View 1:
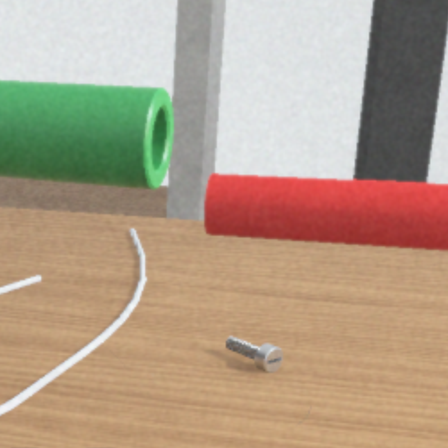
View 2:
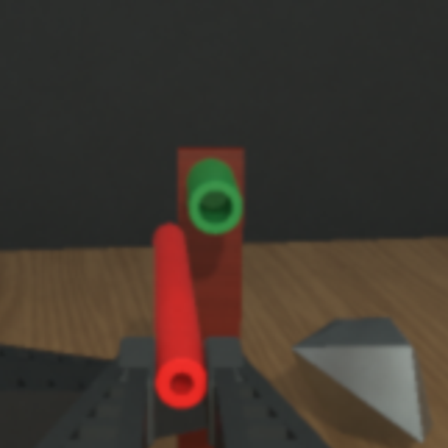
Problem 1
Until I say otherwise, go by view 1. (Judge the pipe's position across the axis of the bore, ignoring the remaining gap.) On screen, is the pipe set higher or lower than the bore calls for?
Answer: lower
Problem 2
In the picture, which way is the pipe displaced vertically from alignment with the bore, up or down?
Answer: Down
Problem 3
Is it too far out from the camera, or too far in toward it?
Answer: Too far in toward the camera, 12.3 mm.
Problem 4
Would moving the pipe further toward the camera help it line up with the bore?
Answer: No
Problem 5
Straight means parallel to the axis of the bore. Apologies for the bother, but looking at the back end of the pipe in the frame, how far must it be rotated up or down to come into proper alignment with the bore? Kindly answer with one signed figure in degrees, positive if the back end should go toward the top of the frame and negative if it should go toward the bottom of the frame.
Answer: -2°
